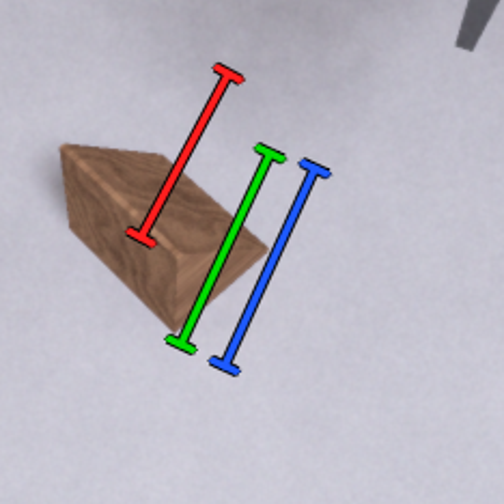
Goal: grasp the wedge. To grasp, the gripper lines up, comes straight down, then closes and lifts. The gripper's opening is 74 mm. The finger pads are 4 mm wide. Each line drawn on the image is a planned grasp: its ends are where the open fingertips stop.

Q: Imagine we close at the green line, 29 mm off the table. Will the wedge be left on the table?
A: Yes.
